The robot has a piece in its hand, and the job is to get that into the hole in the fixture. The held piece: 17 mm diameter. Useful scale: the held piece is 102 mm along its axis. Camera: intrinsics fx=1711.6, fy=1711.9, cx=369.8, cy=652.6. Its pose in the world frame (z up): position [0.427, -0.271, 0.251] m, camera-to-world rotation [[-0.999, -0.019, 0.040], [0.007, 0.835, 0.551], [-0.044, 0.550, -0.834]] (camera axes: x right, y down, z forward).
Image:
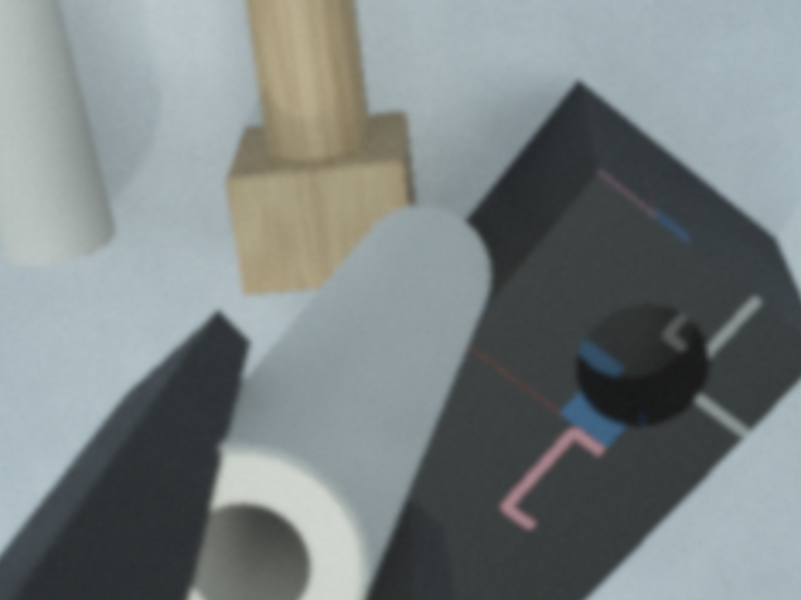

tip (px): (422, 275)
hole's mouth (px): (642, 366)
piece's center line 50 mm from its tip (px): (360, 377)
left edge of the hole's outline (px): (576, 374)
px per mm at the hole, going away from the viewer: 7.1
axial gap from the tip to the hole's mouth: 5 mm
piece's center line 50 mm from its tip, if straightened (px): (412, 459)
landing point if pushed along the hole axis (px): (422, 261)
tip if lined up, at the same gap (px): (646, 382)
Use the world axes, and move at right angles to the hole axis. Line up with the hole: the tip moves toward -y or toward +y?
+y
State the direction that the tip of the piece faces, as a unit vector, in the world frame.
[-0.10, 0.17, -0.98]
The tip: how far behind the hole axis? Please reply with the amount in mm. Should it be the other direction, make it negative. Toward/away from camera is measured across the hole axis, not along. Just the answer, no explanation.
-18
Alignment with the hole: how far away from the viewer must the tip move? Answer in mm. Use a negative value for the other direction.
18
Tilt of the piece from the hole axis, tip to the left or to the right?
right
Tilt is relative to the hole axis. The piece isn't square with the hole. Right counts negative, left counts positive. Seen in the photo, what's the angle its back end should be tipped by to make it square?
-5°
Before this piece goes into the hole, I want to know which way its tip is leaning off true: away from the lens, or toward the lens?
Away from the lens
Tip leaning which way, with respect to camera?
Away from the camera.
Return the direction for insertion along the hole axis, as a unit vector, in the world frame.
[0.00, 0.00, -1.00]
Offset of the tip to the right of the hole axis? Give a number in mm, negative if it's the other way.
-27
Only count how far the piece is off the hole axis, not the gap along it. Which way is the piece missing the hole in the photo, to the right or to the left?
It's missing it to the left.
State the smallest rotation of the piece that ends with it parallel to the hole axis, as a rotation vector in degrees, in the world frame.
[-10, -6, 0]
